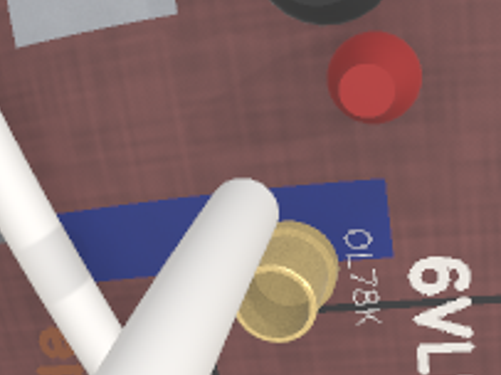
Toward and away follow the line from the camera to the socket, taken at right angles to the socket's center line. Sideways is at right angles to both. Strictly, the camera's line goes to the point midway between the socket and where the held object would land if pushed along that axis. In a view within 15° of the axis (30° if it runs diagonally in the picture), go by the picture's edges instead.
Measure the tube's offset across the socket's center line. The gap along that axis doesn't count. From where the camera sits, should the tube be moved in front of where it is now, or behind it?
behind
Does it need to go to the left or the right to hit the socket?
right
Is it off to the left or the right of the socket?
left
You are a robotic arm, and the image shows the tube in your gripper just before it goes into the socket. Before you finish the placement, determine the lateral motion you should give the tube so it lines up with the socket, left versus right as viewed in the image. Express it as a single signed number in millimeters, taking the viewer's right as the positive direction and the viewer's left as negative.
+15.9 mm
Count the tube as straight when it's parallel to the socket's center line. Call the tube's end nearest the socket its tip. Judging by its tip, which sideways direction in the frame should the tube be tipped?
Right
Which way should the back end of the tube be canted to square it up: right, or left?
It should be canted left.
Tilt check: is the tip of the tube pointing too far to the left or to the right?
left
